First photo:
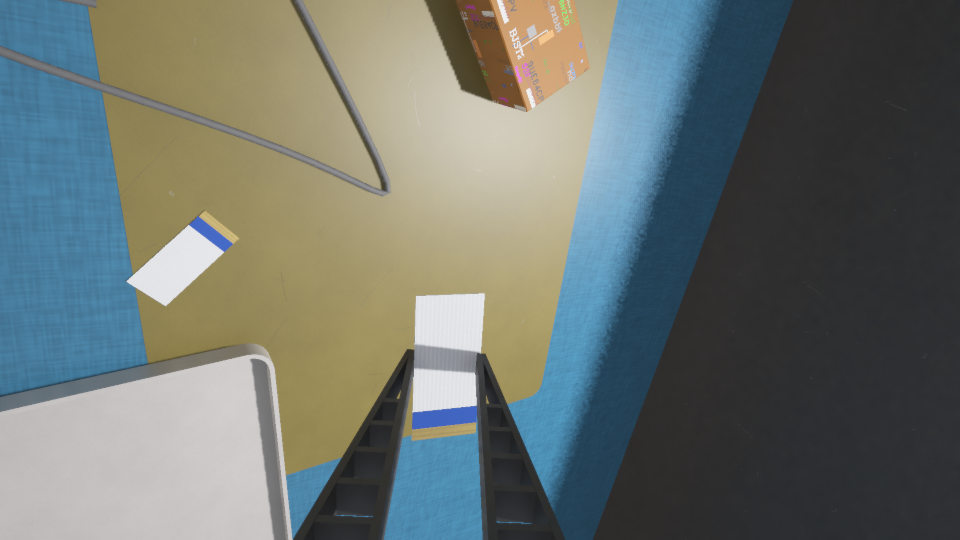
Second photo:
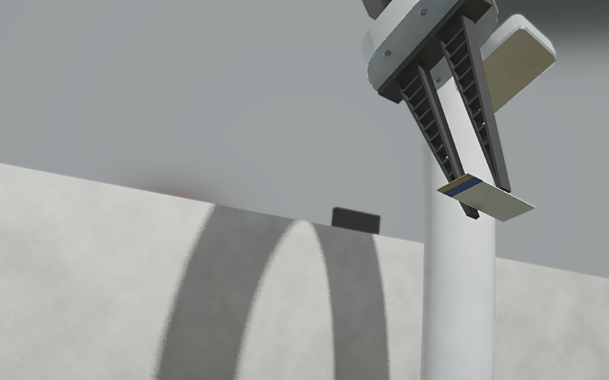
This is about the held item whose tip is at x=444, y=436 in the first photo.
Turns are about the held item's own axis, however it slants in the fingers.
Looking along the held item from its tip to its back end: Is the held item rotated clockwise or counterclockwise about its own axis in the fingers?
clockwise
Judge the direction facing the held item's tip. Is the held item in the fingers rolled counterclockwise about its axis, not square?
no
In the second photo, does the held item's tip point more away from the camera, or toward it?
toward
